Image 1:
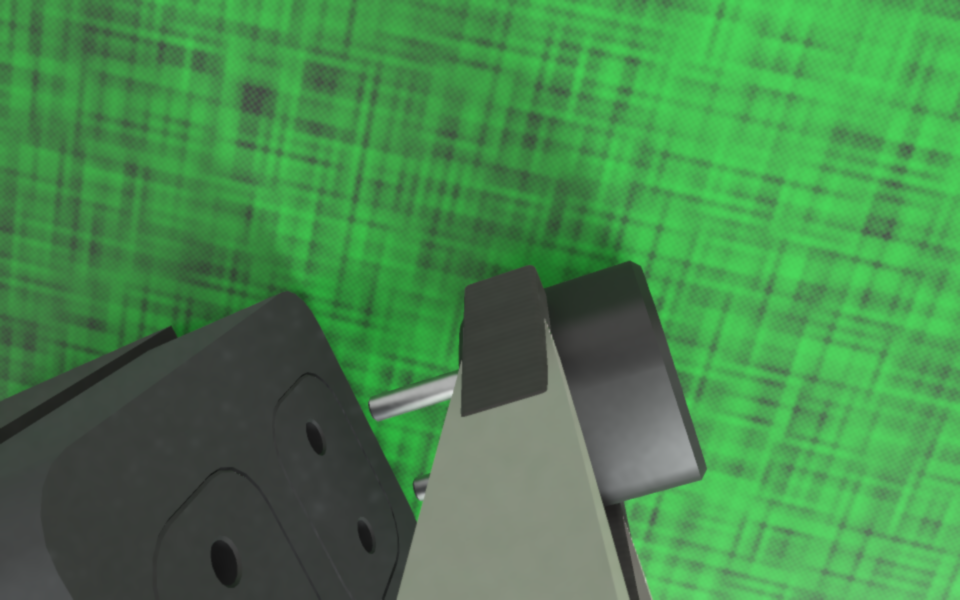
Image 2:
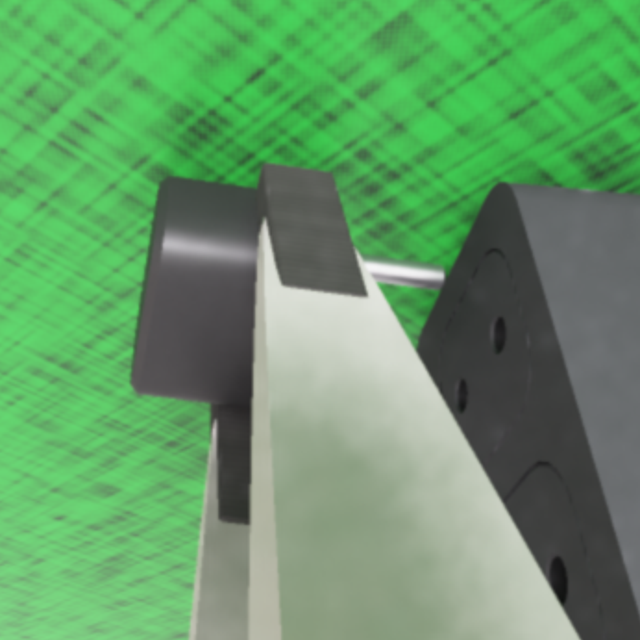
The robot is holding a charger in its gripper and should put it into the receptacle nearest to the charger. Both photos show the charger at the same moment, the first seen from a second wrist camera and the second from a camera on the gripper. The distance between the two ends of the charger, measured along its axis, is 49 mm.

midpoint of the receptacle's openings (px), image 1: (341, 486)
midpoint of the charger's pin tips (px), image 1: (395, 451)
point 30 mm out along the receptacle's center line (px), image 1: (507, 423)
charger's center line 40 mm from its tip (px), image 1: (618, 384)
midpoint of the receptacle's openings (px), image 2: (478, 366)
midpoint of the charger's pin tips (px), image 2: (424, 322)
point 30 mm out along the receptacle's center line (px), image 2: (301, 350)
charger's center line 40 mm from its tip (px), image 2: (198, 291)
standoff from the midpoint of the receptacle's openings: 8 mm
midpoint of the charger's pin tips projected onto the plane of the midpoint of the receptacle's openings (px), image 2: (470, 326)
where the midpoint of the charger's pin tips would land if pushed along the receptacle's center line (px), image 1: (354, 466)
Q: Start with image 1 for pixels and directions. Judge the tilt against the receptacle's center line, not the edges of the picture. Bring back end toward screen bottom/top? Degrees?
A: Toward screen top, 4°
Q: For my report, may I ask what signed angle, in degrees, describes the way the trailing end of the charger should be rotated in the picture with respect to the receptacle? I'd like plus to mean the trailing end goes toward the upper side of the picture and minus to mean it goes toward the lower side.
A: +4°
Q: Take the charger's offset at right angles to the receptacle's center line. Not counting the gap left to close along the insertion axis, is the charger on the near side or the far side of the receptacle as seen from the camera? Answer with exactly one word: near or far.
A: far
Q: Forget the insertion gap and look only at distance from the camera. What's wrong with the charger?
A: Too far from the camera.
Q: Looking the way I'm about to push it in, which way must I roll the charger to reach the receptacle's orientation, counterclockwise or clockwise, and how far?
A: Clockwise, 17°.
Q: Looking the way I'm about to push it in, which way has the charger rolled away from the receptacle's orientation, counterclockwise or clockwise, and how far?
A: Counterclockwise, 17°.
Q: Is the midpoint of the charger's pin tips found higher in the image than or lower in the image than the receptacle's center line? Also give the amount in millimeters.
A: higher, 2 mm
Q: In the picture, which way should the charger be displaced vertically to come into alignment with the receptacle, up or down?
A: Down
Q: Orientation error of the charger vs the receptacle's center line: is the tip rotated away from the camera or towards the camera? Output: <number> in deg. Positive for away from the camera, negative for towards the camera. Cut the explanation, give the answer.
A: -1
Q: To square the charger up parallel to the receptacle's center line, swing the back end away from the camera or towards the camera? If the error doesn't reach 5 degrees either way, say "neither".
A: neither
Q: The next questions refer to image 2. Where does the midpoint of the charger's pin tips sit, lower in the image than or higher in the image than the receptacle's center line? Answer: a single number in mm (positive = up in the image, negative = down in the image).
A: 7
